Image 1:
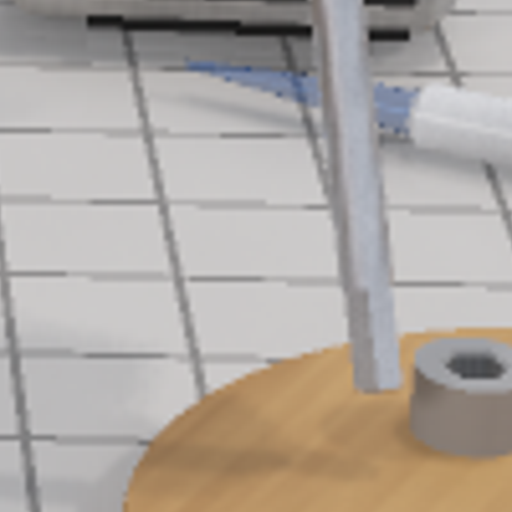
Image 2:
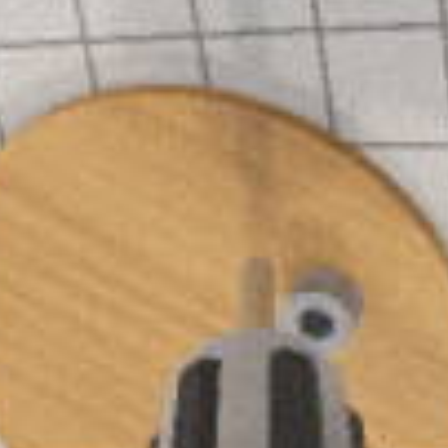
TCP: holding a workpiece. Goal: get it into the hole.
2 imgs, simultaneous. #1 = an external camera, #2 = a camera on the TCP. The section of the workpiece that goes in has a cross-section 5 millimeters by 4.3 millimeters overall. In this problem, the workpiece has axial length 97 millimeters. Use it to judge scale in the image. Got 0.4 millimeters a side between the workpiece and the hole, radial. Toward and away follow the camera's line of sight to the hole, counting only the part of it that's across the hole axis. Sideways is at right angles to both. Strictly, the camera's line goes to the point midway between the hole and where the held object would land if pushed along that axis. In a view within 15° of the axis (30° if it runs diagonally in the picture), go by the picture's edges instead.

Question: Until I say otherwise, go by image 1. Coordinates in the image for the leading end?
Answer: [379, 389]

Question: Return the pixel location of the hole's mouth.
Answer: [475, 364]

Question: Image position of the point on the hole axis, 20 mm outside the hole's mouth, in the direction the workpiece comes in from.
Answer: [491, 175]

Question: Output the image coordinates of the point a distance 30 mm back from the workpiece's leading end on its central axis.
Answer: [344, 75]

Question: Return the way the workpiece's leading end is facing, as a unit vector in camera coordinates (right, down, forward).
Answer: [0.12, 0.99, 0.03]

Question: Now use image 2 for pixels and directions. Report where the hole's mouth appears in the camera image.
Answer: [315, 325]

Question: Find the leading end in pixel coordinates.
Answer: [257, 268]

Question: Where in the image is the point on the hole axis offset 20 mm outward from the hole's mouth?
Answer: [277, 401]

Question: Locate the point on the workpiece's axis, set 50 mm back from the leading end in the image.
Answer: [257, 420]

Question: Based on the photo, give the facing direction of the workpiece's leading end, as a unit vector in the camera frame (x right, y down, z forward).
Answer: [0.00, -0.34, 0.94]

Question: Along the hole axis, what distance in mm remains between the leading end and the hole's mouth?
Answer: 0.8 mm

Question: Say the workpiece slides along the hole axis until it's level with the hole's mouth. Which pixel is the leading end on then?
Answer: [258, 265]

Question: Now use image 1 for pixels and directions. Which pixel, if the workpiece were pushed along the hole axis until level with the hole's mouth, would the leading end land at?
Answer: [378, 396]

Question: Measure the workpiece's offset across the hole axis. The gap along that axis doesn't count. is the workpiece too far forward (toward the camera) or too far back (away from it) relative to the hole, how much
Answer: too far forward, 8.9 mm

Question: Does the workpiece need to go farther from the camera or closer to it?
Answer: Farther from the camera, by 8.9 mm.

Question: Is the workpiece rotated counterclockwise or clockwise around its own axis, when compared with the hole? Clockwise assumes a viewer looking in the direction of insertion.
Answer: counterclockwise

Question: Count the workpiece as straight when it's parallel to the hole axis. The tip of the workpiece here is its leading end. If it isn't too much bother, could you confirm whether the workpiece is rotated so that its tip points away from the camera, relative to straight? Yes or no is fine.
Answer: No

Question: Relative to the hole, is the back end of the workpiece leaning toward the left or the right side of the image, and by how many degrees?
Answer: Toward the left side, 10 degrees
